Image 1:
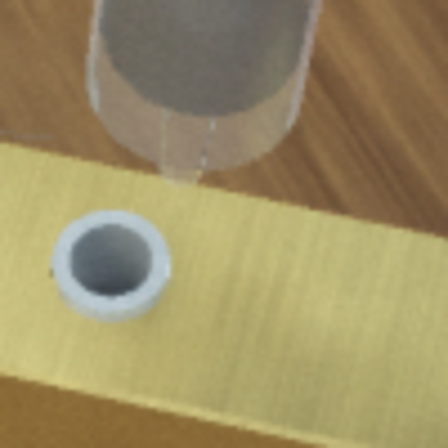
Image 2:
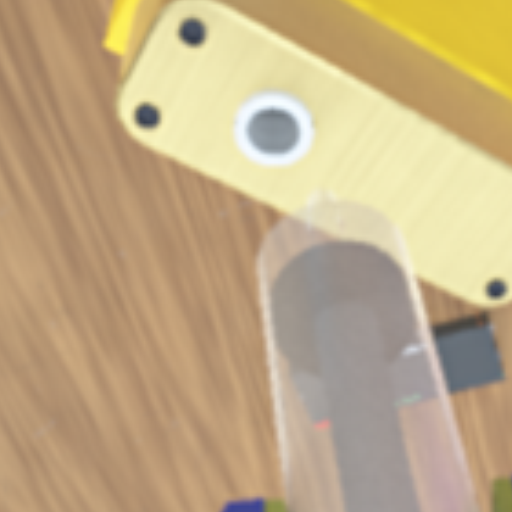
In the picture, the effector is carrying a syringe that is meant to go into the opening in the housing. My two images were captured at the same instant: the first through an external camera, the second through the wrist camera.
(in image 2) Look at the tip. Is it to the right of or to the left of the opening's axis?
Right

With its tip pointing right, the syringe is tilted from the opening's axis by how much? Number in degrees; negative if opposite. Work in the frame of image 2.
-4.8

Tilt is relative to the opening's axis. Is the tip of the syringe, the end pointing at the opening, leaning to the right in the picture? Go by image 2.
No

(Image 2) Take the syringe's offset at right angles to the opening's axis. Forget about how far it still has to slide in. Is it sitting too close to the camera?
No
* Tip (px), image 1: (180, 170)
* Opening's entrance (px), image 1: (110, 260)
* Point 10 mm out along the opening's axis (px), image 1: (110, 209)
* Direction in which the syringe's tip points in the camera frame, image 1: [-0.09, 0.57, 0.82]
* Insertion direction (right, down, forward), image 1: [-0.01, 0.55, 0.83]
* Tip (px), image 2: (320, 200)
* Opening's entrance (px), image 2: (273, 131)
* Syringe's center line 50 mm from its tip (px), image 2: (368, 438)
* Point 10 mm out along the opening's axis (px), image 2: (273, 166)
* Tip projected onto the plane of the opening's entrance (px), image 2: (317, 140)
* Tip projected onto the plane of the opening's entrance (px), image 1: (179, 256)

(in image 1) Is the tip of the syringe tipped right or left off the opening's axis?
Left

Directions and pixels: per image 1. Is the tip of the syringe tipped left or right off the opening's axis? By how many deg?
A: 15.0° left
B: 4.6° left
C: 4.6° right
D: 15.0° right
B

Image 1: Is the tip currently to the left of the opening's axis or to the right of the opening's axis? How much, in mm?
Right, 7.0 mm
